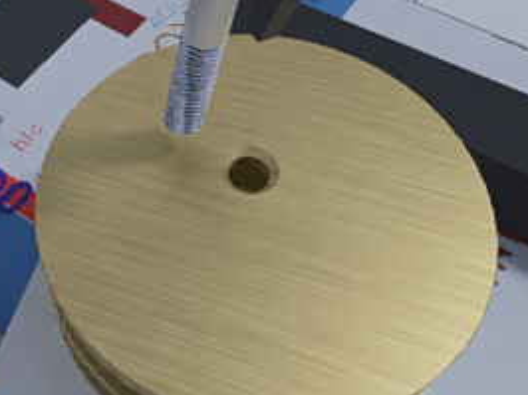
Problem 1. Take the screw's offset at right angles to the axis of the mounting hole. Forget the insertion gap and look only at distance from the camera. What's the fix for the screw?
Move it toward the camera.

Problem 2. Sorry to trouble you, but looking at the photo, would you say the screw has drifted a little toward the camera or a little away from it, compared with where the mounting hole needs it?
away

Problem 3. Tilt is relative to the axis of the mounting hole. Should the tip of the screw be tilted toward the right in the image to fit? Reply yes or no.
yes

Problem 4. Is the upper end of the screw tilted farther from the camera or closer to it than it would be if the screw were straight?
farther

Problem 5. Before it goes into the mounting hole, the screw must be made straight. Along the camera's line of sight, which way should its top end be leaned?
Toward the camera

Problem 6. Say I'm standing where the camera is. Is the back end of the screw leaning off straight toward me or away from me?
Away

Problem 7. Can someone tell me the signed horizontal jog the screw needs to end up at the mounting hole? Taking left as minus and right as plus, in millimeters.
+18.3 mm
